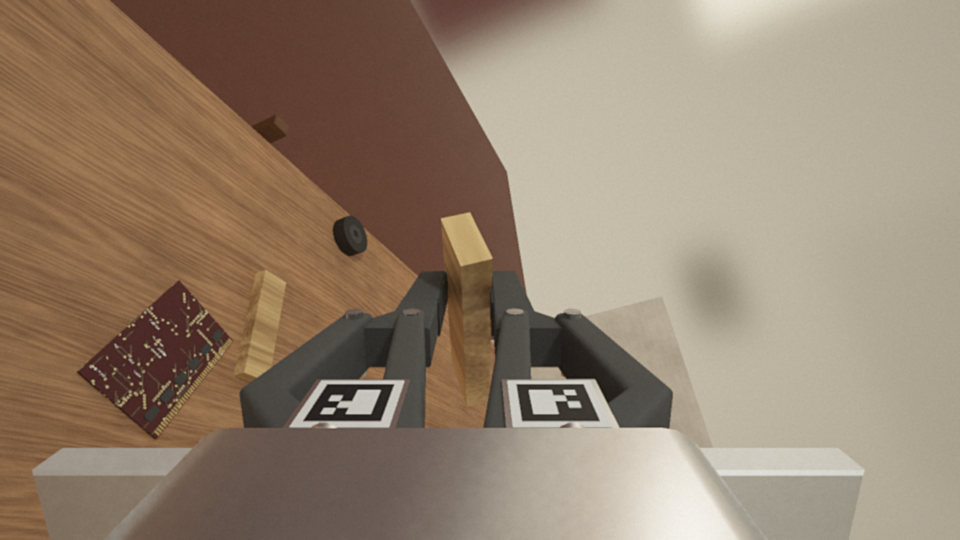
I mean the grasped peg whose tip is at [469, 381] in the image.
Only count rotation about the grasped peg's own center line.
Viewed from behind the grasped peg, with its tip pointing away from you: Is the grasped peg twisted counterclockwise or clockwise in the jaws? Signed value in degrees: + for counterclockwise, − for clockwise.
18
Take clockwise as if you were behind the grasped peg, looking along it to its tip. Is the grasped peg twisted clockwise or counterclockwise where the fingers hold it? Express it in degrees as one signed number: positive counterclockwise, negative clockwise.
18
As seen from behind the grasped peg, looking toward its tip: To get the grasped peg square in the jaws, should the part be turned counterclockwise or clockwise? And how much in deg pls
18° clockwise
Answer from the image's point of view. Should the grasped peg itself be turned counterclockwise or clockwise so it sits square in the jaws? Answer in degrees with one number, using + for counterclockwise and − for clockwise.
-18
